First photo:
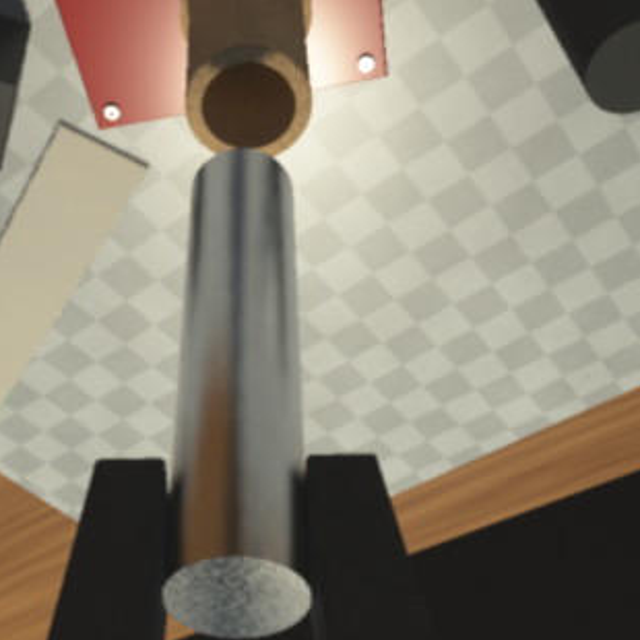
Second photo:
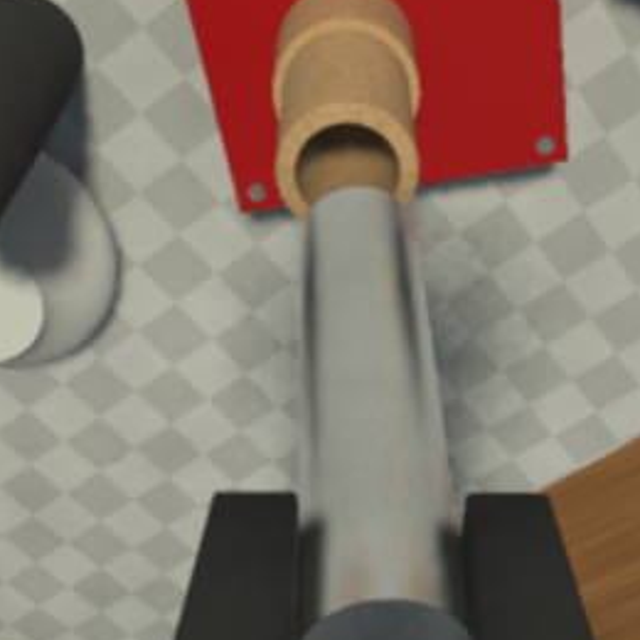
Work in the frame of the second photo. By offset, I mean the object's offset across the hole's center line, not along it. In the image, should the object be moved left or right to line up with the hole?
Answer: Left
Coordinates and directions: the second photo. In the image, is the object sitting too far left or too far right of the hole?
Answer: Right
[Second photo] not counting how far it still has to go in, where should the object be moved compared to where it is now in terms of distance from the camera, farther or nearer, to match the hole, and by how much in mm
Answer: farther, 1.2 mm
